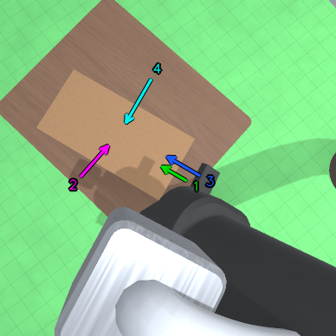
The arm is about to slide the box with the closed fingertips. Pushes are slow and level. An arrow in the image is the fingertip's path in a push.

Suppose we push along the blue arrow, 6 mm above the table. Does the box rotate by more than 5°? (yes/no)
no
